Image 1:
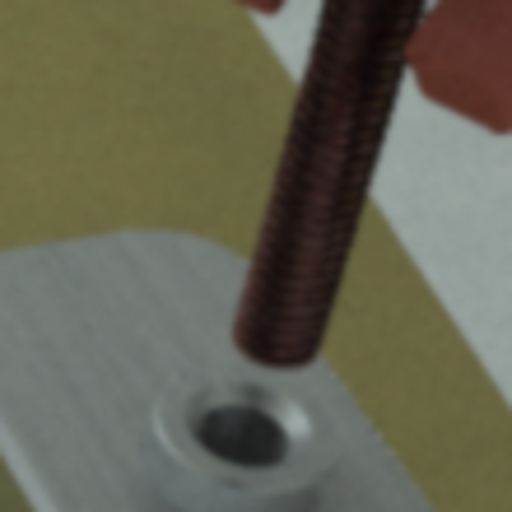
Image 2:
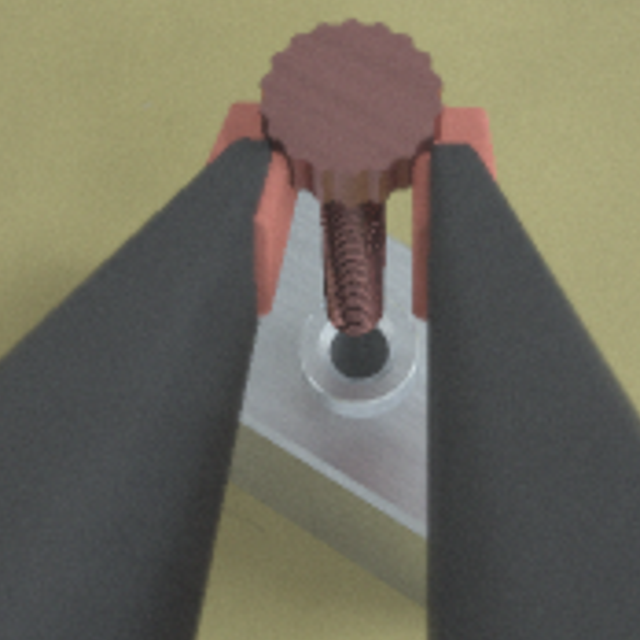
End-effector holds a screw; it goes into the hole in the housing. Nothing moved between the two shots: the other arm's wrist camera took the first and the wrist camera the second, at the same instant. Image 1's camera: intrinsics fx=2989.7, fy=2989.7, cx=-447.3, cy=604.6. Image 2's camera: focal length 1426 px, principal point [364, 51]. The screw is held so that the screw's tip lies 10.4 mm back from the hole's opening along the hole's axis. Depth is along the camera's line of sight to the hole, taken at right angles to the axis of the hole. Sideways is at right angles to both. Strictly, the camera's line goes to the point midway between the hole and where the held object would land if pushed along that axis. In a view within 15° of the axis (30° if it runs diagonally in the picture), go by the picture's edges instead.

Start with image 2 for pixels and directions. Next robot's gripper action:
Shift the screw 0.8 mm nearer to the camera. Then push it straight in.
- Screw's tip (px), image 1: [274, 343]
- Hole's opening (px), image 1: [247, 424]
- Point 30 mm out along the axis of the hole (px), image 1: [332, 158]
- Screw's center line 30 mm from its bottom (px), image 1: [358, 58]
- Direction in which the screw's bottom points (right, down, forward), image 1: [-0.05, 0.69, 0.72]
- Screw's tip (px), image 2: [354, 309]
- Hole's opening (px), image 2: [359, 346]
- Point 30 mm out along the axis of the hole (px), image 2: [354, 247]
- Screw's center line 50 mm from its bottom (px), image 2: [351, 105]
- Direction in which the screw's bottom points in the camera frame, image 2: [0.00, 0.57, 0.82]
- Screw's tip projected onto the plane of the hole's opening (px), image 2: [356, 340]
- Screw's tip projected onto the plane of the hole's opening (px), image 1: [246, 431]
